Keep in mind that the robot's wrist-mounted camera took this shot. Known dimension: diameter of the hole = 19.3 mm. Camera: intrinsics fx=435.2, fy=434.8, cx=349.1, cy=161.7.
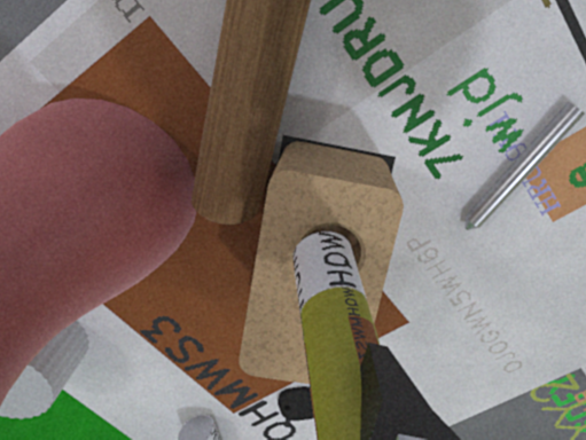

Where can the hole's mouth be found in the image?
[331, 254]
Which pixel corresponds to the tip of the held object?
[322, 253]
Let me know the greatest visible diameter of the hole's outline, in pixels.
60 px
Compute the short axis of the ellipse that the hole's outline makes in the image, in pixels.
54 px
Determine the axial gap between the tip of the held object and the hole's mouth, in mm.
4 mm
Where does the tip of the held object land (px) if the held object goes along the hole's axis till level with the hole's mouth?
[322, 248]
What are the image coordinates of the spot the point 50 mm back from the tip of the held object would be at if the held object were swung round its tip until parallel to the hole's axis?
[315, 371]
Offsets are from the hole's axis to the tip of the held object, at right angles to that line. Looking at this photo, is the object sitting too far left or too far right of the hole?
It's sitting too far left.
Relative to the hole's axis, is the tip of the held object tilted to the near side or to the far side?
near side
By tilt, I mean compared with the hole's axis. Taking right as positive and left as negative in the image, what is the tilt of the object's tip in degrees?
-11°
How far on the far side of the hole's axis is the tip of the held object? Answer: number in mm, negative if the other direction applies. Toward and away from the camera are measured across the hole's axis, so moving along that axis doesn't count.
-2
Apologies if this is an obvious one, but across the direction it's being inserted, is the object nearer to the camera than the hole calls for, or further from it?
nearer
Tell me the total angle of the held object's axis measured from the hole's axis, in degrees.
19°
